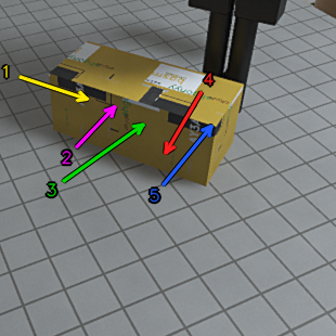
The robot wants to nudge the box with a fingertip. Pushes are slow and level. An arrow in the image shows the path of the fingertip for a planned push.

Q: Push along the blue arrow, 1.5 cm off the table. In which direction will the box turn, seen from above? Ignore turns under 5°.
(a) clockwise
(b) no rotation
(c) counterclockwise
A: c
